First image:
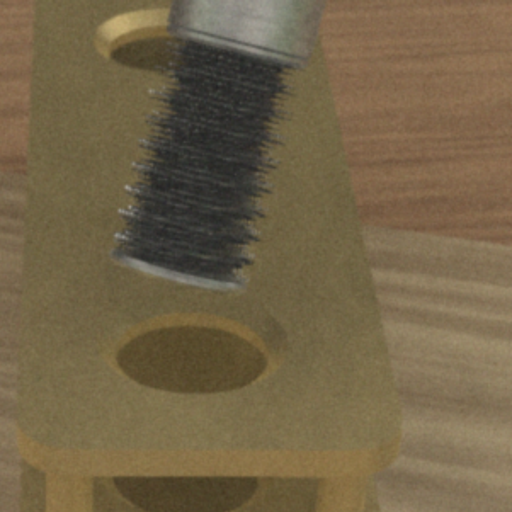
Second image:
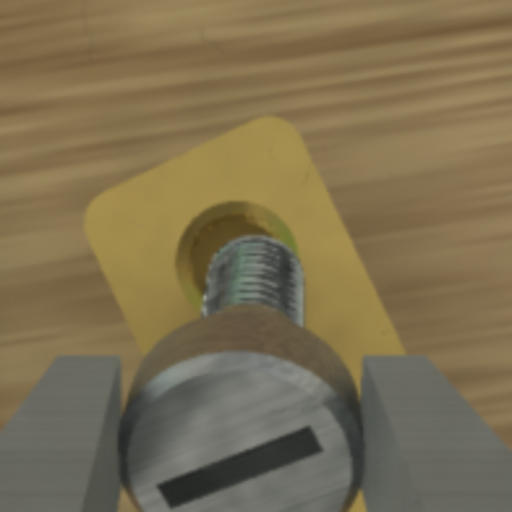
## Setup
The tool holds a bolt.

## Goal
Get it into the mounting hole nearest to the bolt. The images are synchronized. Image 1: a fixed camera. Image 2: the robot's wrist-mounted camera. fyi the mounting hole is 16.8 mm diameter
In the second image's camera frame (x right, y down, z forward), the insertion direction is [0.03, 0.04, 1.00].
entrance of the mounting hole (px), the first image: (192, 340)
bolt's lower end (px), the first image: (176, 276)
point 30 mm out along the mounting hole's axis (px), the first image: (205, 82)
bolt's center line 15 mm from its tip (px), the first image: (212, 138)
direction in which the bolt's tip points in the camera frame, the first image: [-0.24, 0.93, 0.28]
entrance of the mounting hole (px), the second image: (237, 262)
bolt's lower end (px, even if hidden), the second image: (256, 277)
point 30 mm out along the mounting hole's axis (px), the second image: (235, 255)
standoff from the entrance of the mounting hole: 5.8 mm
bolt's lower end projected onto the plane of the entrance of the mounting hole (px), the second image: (256, 277)
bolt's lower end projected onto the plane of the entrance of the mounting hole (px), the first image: (174, 322)

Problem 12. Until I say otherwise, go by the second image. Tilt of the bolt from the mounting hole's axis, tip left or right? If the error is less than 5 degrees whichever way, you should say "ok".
ok

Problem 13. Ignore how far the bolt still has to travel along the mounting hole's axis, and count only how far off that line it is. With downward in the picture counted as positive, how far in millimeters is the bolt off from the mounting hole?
+2.6 mm

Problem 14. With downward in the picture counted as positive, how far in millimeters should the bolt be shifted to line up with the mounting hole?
-2.6 mm

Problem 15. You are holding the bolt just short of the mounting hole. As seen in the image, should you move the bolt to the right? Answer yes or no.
No

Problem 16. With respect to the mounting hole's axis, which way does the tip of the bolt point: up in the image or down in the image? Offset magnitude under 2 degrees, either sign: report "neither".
up
